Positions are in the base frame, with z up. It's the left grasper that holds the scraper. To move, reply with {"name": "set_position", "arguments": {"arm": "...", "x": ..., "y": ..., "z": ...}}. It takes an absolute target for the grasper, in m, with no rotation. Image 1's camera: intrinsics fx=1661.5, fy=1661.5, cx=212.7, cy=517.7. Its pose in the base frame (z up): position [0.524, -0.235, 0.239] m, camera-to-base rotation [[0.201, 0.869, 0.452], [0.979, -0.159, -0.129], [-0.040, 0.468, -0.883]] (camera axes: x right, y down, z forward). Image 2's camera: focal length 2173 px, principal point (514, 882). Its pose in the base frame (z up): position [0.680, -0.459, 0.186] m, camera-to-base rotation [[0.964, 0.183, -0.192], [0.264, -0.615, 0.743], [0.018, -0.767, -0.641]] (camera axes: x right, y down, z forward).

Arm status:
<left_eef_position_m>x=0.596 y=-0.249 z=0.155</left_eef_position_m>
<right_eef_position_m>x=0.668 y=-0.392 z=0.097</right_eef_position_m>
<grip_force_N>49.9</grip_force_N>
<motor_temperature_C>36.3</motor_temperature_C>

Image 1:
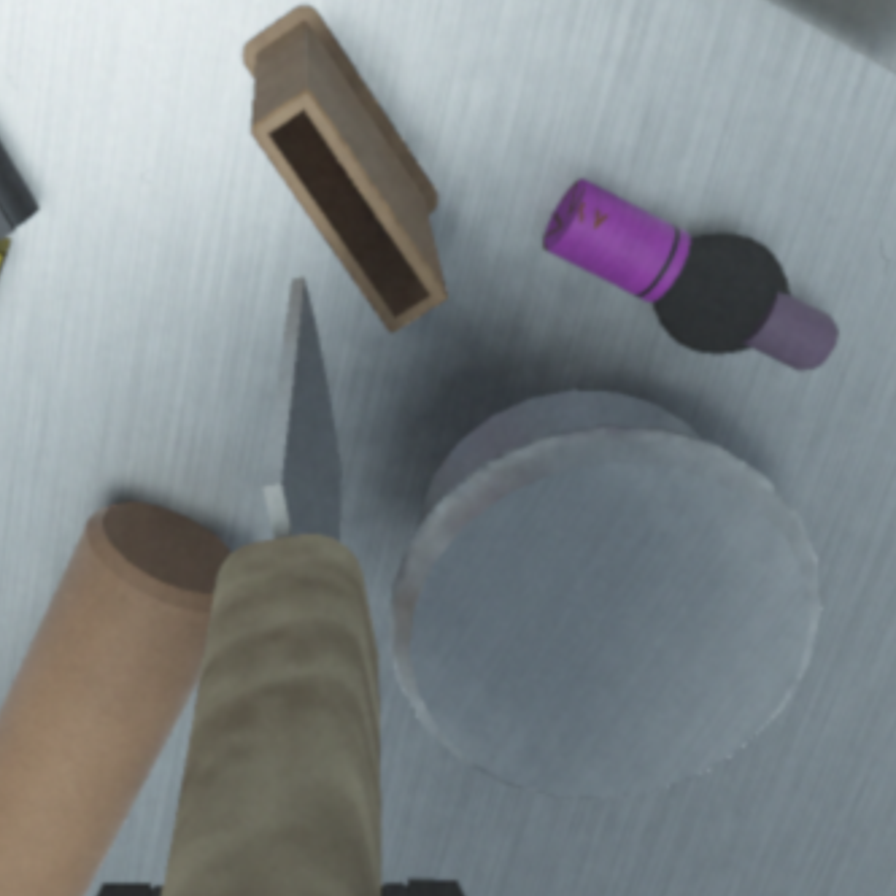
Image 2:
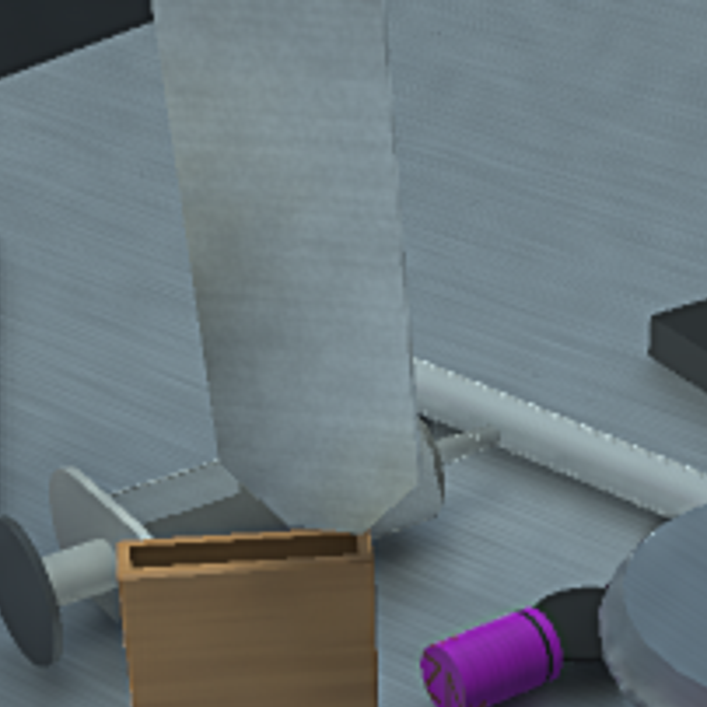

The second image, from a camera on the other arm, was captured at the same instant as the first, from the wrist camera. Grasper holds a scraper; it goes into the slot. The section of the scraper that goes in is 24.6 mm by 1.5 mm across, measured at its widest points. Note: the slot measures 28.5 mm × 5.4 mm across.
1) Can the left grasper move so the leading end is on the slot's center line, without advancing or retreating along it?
{"name": "set_position", "arguments": {"arm": "left", "x": 0.583, "y": -0.243, "z": 0.155}}
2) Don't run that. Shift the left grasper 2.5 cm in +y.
{"name": "set_position", "arguments": {"arm": "left", "x": 0.596, "y": -0.224, "z": 0.155}}
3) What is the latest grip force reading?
49.9 N
